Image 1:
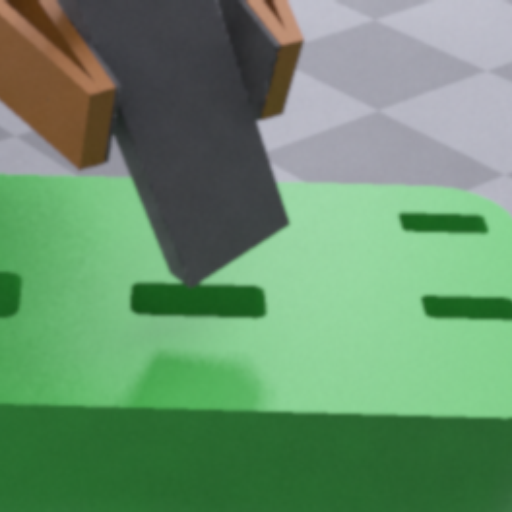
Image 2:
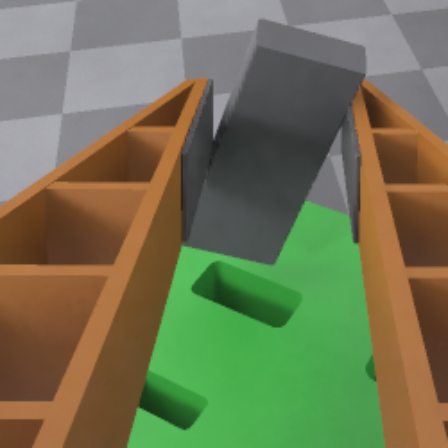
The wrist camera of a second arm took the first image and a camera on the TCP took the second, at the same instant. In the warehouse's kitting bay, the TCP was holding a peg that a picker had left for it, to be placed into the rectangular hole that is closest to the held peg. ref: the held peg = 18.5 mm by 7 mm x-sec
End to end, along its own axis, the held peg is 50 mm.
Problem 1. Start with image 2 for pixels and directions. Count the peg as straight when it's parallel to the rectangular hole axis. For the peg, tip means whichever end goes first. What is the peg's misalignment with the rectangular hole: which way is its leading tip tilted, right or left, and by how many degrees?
Left, 18 degrees
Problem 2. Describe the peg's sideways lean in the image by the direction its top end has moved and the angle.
Right, 18°
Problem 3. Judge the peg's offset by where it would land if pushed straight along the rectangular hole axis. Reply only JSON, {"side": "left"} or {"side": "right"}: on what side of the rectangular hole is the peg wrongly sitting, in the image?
{"side": "left"}
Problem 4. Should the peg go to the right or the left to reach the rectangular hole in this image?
The right
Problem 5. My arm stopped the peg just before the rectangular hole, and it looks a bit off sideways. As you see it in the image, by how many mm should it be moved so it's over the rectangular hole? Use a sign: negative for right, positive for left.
-2.5 mm
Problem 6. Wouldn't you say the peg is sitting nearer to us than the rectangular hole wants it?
No
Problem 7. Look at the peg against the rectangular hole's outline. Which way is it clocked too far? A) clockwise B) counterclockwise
B
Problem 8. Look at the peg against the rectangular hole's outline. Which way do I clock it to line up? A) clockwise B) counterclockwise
A
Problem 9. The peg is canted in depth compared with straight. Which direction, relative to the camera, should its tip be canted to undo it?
Toward the camera
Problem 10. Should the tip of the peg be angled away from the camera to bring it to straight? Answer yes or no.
no
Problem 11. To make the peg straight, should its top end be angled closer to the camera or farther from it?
It should be angled farther from the camera.
